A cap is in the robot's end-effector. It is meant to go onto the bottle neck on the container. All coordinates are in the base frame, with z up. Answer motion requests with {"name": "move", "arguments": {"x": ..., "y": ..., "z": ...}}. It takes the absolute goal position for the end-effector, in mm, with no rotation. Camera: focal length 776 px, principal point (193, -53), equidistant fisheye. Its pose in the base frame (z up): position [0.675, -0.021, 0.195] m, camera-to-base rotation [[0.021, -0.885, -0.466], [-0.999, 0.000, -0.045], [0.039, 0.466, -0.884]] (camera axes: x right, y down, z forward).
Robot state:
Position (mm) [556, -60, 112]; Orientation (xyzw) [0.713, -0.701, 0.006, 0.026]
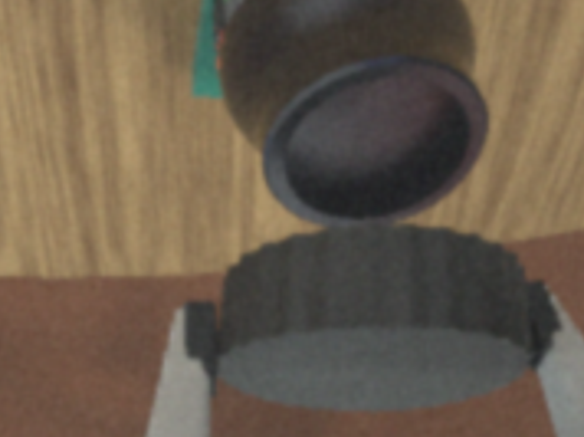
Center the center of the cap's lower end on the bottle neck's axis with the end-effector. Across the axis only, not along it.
{"name": "move", "arguments": {"x": 557, "y": -69, "z": 112}}
